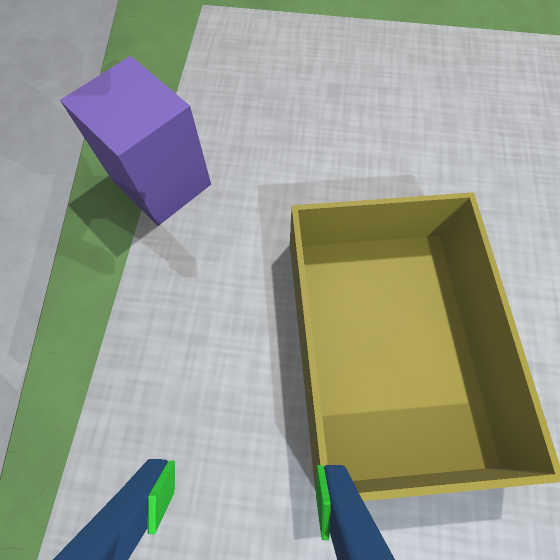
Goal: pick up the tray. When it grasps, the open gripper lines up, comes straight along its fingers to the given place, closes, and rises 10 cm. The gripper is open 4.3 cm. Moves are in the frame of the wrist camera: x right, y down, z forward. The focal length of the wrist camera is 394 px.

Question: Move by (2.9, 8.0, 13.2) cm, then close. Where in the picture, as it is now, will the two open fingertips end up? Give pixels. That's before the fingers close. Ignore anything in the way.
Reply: (275, 498) and (342, 500)

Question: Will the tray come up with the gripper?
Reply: No

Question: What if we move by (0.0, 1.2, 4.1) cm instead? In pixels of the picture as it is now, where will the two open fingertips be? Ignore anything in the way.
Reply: (202, 454) and (307, 457)

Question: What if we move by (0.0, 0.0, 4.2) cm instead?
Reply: (202, 425) and (306, 428)

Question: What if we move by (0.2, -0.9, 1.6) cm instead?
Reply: (192, 428) and (317, 432)

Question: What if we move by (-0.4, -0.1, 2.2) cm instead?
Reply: (179, 443) and (298, 447)
